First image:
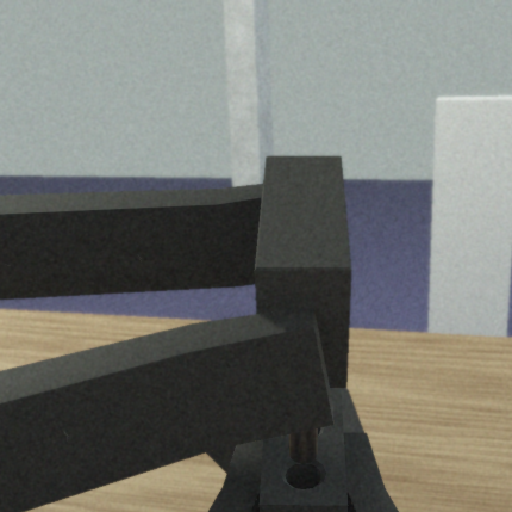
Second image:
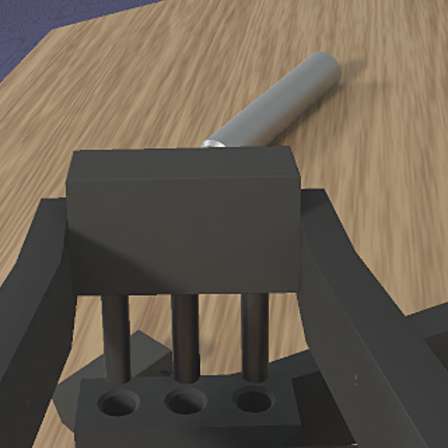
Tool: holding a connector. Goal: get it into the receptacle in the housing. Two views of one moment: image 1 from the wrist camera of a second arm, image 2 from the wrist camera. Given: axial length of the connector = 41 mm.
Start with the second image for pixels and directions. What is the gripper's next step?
It's lined up and straight, so slide it straight in.
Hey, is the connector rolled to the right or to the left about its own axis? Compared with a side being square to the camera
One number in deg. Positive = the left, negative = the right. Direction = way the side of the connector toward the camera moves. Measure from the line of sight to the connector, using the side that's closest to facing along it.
0
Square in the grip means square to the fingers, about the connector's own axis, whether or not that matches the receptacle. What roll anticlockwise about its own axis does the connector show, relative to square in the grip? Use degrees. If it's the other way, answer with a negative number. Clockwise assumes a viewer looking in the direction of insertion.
0
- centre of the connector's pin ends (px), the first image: (303, 406)
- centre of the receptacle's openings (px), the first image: (303, 426)
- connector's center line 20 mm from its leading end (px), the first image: (303, 316)
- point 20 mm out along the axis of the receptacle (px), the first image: (303, 338)
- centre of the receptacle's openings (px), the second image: (185, 400)
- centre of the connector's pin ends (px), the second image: (186, 376)
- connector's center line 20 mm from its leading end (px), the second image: (184, 274)
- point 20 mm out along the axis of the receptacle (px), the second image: (181, 300)
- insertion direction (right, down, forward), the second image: [0.05, 0.96, 0.28]
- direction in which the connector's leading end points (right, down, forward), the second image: [0.03, 0.96, 0.29]
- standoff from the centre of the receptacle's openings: 5.1 mm
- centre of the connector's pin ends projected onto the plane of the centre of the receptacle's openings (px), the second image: (187, 400)
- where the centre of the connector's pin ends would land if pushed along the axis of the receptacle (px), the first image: (303, 427)
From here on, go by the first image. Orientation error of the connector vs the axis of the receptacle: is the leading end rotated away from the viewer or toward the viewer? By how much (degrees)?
1° away
